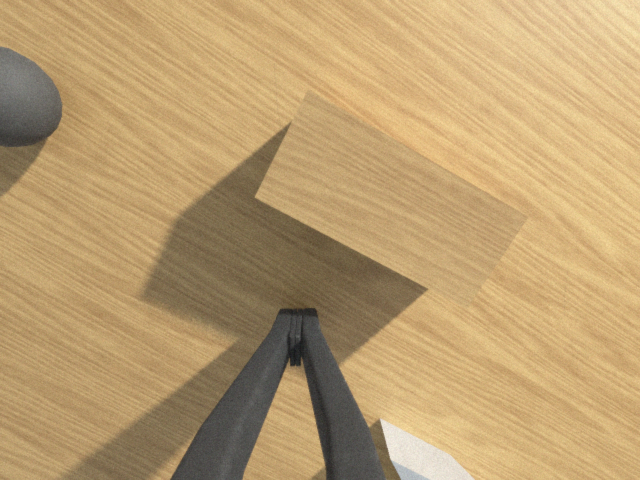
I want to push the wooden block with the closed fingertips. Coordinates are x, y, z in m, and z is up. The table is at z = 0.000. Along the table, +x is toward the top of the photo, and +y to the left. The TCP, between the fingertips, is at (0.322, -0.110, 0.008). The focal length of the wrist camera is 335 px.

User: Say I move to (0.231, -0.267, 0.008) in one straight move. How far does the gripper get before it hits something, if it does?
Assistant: All the way
